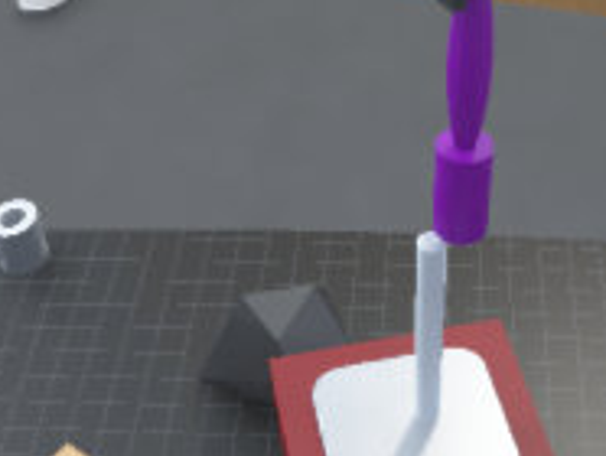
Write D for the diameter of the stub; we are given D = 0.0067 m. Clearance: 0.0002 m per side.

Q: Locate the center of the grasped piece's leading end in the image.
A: (460, 227)

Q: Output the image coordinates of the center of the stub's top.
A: (432, 237)

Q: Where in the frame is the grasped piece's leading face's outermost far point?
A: (460, 209)

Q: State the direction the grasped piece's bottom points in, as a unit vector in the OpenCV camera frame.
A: [-0.07, 0.62, 0.78]

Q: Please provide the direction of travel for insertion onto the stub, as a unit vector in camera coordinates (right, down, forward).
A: [-0.07, 0.62, 0.78]

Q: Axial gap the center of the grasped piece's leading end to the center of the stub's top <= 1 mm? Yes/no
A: Yes

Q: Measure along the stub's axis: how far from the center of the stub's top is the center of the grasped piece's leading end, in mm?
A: 0 mm

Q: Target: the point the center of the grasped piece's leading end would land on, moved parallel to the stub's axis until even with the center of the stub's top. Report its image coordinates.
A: (459, 228)

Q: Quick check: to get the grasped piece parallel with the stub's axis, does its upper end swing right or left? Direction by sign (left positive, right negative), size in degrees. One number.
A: 0
